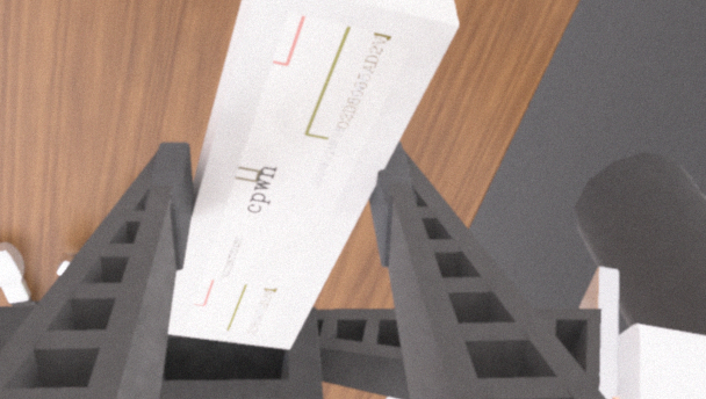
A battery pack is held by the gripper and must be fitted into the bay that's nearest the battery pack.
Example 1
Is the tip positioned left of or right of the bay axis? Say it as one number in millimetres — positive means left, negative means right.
0.3
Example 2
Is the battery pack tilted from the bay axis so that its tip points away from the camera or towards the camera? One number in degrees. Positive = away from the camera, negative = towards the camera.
-1
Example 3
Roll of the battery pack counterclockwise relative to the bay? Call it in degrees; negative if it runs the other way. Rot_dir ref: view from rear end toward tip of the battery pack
-2
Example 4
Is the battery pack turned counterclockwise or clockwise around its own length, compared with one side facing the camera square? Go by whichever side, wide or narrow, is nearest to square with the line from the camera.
counterclockwise
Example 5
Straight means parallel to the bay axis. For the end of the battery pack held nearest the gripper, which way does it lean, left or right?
right
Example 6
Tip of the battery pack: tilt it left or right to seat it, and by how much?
Right by 10°
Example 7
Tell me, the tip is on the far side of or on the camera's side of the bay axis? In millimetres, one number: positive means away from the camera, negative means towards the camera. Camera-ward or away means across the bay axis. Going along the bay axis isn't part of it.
0.1
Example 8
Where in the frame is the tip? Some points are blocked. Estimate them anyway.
(226, 322)
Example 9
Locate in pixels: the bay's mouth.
(225, 358)
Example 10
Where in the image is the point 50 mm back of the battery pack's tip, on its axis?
(281, 179)
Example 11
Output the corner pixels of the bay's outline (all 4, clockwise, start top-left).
(161, 337), (287, 337), (289, 379), (160, 380)
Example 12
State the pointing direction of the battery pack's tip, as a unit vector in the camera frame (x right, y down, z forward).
[-0.29, 0.57, 0.77]
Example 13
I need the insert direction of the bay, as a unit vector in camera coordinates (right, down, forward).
[-0.12, 0.58, 0.81]
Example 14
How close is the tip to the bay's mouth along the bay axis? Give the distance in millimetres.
16.4 mm
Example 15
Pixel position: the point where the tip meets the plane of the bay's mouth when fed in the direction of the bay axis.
(224, 358)
